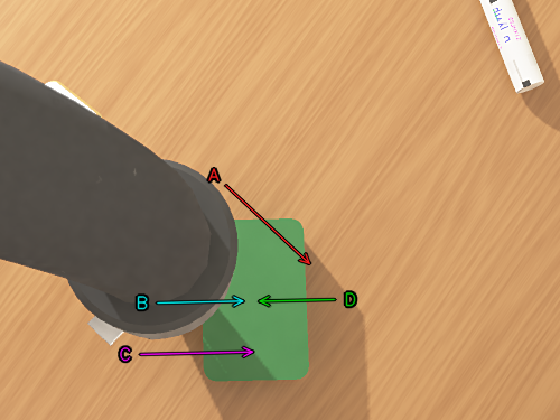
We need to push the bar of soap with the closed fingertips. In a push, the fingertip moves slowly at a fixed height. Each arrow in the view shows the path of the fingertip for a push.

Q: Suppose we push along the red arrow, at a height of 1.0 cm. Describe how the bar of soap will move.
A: It slides, and turns clockwise by about 30° (seen from above).
